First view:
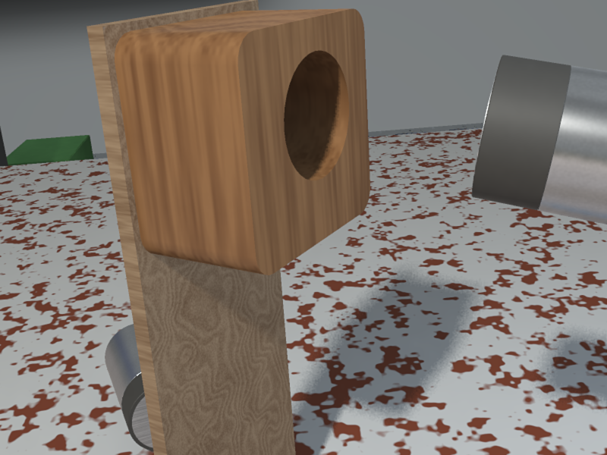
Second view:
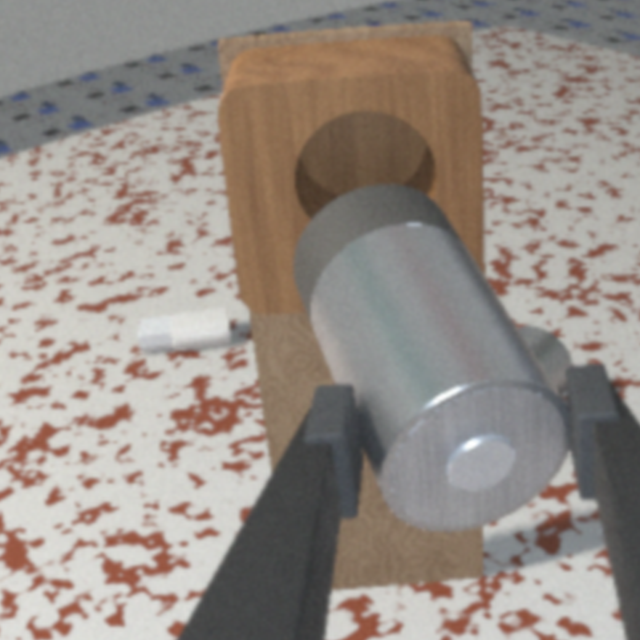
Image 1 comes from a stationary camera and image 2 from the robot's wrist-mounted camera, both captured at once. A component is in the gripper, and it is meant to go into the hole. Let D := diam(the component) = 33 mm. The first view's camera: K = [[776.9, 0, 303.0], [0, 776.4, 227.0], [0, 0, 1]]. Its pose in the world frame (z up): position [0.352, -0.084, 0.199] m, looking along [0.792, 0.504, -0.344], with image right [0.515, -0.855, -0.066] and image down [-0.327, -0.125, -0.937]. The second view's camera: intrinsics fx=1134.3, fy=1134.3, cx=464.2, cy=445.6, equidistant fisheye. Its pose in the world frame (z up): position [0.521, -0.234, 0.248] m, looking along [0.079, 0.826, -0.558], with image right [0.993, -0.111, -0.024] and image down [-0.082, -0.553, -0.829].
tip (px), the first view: x=486, y=126
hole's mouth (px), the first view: x=318, y=116
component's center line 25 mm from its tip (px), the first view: x=599, y=147
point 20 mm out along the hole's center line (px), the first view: x=388, y=120
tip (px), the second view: x=373, y=255
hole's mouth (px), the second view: x=365, y=178
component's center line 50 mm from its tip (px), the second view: x=456, y=416
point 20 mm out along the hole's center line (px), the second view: x=368, y=209
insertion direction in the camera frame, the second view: [-0.11, -0.55, 0.83]
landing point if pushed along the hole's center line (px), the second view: x=365, y=178
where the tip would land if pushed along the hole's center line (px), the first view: x=318, y=116
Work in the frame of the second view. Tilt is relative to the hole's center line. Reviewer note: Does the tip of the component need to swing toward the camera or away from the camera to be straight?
The tip needs to swing 11° away from the camera.
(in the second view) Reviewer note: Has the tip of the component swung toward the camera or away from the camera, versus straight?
The tip has swung 11° toward the camera.
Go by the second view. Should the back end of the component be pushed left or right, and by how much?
Left, 13°
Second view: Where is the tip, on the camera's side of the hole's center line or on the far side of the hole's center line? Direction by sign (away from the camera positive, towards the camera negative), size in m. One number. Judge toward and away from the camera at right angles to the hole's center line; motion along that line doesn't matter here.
0.0000
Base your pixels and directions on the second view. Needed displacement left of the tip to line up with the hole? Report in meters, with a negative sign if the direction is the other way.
0.0000
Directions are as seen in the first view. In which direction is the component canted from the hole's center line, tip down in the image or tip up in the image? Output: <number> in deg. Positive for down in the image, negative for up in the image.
-7
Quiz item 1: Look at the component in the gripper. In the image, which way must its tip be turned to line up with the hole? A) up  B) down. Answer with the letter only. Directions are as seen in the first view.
B
